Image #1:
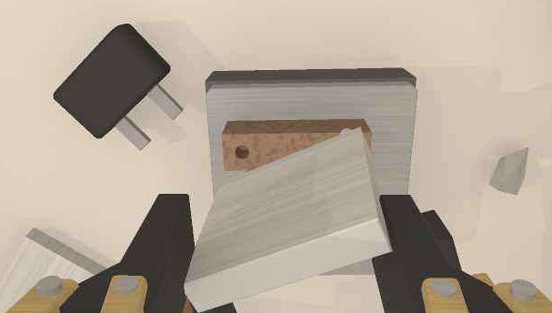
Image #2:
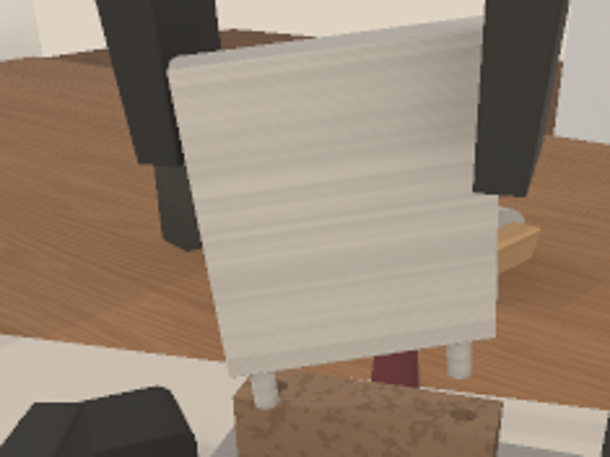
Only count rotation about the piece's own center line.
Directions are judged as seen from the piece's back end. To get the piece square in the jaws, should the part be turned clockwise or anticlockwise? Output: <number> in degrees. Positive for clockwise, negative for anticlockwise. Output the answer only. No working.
25
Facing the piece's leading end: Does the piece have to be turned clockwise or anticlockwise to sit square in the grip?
Anticlockwise
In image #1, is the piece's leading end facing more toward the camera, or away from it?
Away
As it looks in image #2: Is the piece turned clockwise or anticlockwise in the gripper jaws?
Anticlockwise
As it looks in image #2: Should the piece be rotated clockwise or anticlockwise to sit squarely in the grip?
Clockwise
